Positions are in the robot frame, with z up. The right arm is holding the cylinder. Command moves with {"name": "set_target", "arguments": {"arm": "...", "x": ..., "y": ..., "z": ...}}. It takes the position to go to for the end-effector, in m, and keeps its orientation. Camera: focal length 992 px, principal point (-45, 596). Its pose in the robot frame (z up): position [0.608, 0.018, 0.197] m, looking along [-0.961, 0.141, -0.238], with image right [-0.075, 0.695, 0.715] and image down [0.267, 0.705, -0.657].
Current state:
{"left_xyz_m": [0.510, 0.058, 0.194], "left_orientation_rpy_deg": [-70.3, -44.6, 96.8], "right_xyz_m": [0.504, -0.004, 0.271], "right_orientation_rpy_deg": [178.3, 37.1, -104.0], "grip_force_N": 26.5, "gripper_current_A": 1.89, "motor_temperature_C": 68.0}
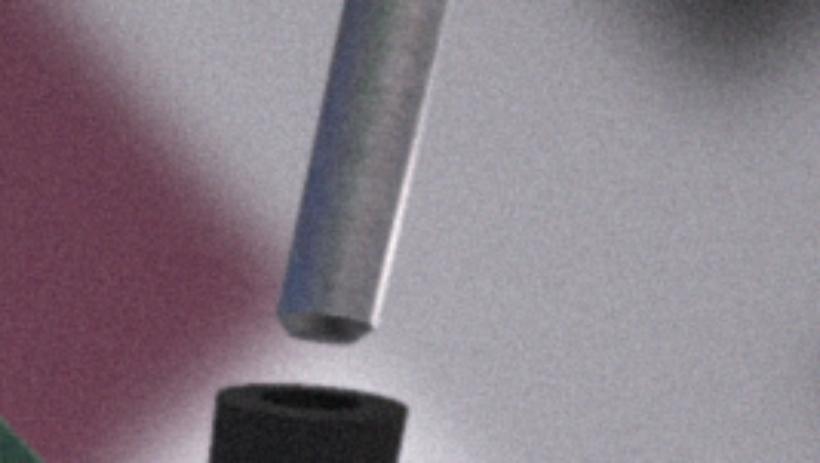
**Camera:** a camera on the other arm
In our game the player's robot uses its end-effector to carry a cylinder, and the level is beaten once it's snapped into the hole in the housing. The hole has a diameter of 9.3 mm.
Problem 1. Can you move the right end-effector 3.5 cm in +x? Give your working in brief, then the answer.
Now at [0.504, -0.004, 0.271]
Move by [0.035, 0.000, 0.000]
x: 0.504 + 0.035 = 0.539
y: -0.004 + 0.000 = -0.004
z: 0.271 + 0.000 = 0.271
Final answer: {"name": "set_target", "arguments": {"arm": "right", "x": 0.539, "y": -0.004, "z": 0.271}}
